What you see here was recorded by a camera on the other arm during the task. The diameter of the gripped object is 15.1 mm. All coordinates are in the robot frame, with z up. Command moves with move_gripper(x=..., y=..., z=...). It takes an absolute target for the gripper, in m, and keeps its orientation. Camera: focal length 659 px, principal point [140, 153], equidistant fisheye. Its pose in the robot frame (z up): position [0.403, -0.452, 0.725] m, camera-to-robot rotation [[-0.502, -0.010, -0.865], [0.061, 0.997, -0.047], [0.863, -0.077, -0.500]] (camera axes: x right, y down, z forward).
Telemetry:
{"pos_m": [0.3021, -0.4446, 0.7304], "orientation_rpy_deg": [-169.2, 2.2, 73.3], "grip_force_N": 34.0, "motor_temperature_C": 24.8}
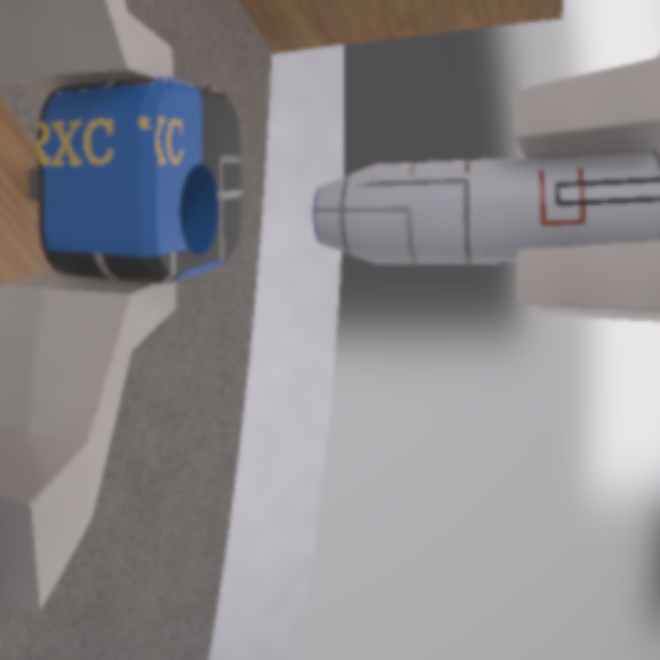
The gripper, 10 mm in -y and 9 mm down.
move_gripper(x=0.3021, y=-0.4546, z=0.7214)
